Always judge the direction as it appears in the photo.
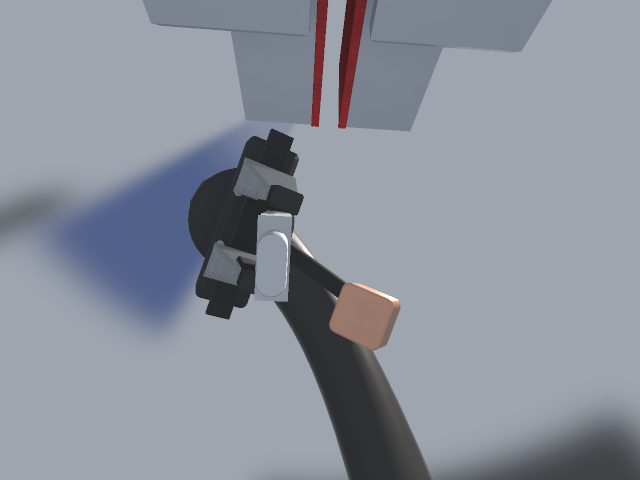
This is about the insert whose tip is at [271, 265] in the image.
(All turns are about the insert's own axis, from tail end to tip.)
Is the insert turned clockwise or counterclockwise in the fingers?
counterclockwise
